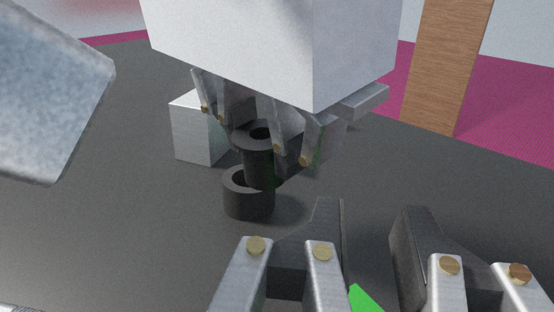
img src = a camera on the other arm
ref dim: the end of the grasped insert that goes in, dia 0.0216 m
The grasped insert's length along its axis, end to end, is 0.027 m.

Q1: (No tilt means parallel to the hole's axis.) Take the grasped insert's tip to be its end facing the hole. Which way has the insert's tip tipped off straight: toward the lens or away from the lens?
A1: Away from the lens, by 5°.

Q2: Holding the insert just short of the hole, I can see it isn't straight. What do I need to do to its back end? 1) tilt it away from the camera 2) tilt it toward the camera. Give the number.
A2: 1

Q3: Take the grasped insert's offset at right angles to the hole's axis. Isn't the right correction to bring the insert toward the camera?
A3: No

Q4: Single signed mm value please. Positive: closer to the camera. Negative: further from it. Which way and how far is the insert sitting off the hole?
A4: 36.2

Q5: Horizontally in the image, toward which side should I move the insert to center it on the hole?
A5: The left.

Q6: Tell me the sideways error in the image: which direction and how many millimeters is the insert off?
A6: Right, 9.7 mm

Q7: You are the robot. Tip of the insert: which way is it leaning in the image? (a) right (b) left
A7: a

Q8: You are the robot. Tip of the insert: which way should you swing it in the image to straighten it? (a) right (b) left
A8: b
